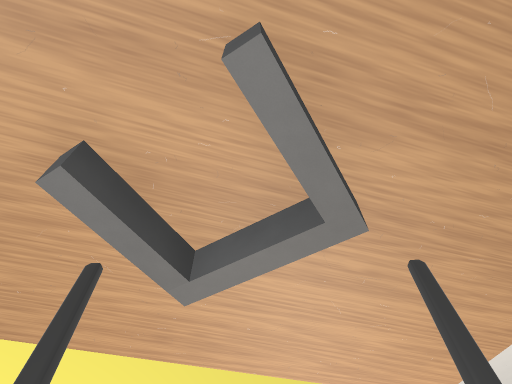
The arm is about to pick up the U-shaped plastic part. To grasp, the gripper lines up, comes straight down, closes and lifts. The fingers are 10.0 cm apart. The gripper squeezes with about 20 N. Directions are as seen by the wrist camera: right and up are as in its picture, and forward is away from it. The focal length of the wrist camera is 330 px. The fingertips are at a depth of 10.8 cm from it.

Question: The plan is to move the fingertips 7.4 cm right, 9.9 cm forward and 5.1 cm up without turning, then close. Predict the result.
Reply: A finger hits the U-shaped plastic part on the way in.
